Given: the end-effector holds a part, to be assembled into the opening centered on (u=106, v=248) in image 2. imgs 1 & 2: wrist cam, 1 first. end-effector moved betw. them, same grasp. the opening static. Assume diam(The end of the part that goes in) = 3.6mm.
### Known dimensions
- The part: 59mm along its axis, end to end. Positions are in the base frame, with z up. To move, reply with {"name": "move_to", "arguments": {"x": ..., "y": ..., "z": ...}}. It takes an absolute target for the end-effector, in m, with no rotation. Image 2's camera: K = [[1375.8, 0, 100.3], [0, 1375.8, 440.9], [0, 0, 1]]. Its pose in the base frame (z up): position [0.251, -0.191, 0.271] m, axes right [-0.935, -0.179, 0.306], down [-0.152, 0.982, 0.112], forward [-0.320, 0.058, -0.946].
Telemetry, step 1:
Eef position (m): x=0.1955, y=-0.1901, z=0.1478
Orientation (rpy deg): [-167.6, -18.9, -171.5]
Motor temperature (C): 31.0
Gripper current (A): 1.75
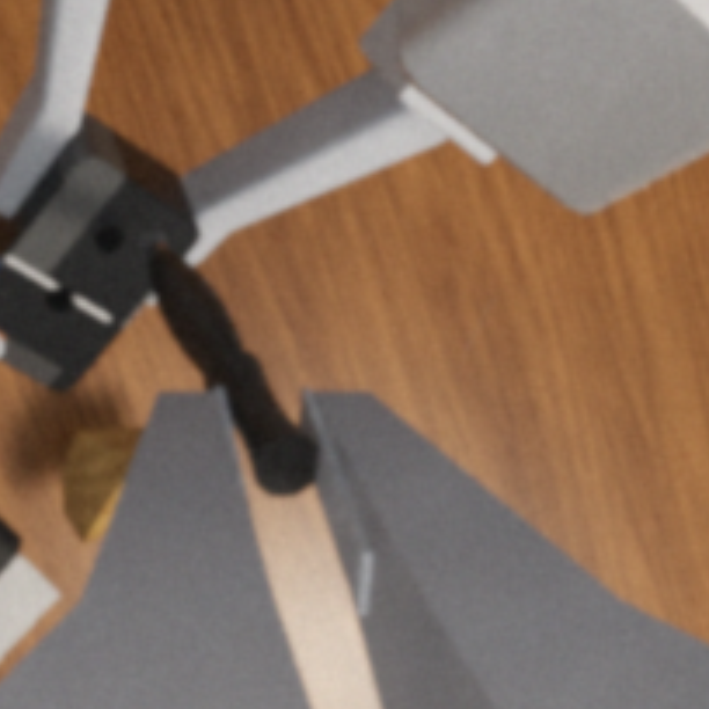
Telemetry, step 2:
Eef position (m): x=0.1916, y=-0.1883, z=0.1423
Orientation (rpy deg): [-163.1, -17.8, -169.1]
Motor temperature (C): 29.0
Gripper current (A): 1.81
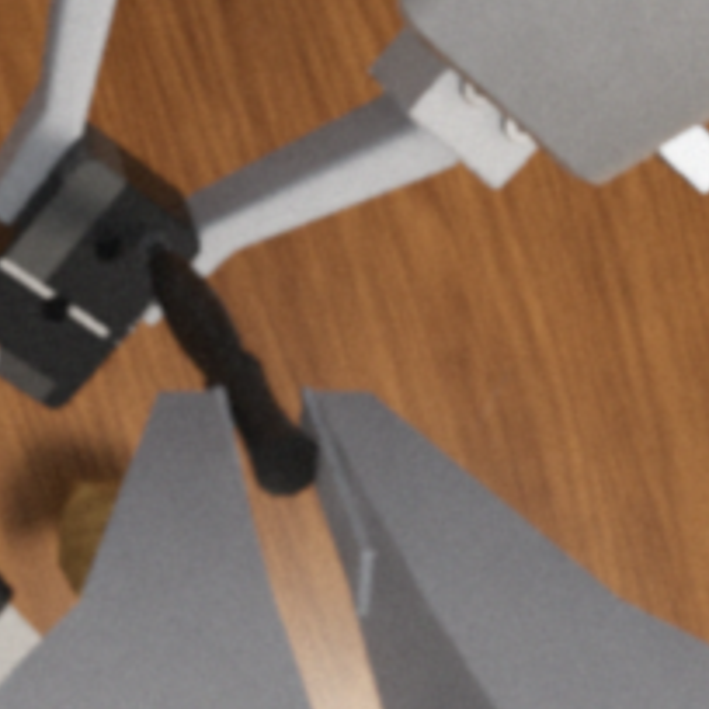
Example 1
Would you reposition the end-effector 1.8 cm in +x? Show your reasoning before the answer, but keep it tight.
Now at x=0.1916, y=-0.1883, z=0.1423
Move by x=0.0180, y=0.0000, z=0.0000
x: 0.1916 + 0.0180 = 0.2096
y: -0.1883 + 0.0000 = -0.1883
z: 0.1423 + 0.0000 = 0.1423
=> {"name": "move_to", "arguments": {"x": 0.2096, "y": -0.1883, "z": 0.1423}}

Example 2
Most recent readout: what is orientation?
[-163.1, -17.8, -169.1]
